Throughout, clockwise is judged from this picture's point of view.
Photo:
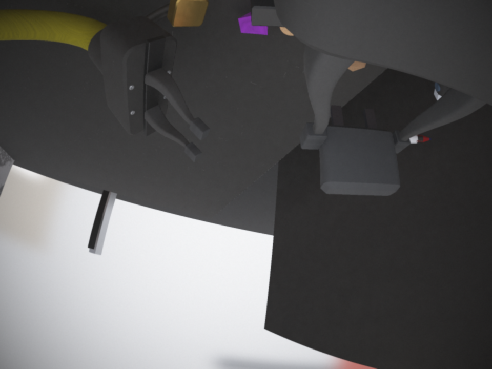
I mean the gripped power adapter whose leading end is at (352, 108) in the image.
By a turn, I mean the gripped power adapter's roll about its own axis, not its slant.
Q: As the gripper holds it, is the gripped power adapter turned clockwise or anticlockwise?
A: anticlockwise
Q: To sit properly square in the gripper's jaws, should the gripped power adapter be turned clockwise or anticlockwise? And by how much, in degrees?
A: 8 degrees clockwise
